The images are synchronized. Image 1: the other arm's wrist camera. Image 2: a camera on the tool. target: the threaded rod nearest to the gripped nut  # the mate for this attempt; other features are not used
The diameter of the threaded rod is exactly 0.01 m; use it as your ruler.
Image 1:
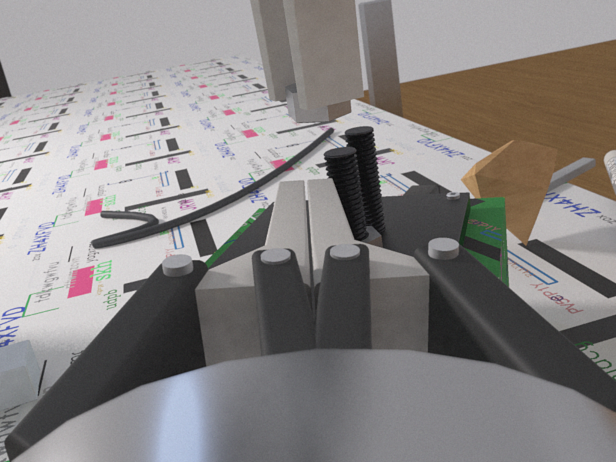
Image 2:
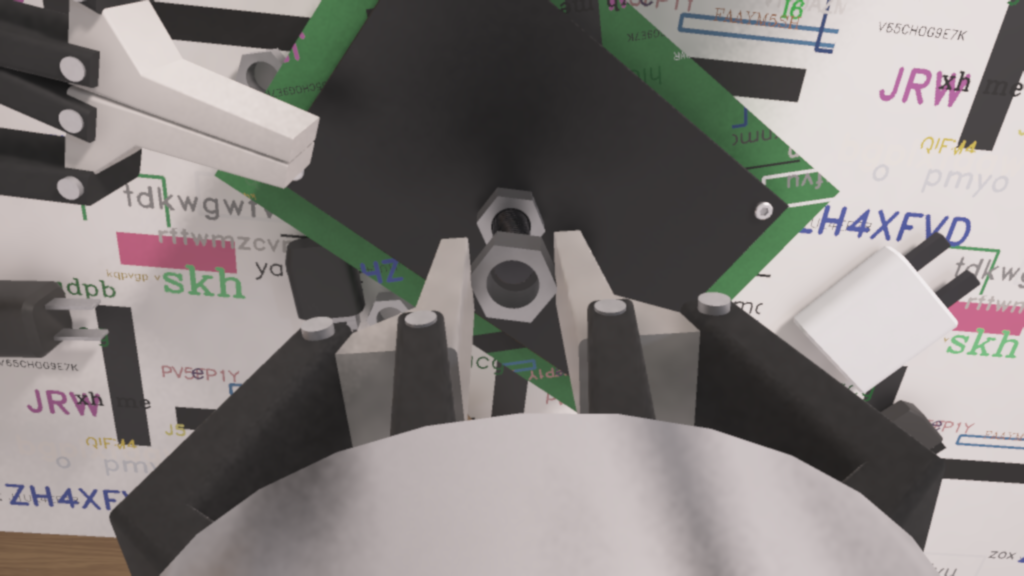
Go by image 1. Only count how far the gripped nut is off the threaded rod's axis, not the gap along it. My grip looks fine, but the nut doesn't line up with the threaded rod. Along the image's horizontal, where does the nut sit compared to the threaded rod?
To the left of it.
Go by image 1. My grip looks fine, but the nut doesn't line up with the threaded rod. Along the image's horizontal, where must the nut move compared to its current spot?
To the right of it.
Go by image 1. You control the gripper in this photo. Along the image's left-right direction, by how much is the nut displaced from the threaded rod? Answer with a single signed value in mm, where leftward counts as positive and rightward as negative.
+4 mm
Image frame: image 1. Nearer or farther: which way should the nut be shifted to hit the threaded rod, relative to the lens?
Farther
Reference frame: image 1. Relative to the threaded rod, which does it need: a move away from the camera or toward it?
away
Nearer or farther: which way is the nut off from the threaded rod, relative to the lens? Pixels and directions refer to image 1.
Nearer
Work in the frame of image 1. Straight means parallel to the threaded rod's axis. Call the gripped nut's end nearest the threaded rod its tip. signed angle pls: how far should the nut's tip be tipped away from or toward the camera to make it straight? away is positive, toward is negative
-4.3°
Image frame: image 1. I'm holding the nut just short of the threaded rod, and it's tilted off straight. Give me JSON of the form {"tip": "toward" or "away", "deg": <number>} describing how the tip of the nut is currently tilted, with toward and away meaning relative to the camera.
{"tip": "away", "deg": 4.3}
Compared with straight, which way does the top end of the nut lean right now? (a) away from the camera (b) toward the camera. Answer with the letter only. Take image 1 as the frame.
b
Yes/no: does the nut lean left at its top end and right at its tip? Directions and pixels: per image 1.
no
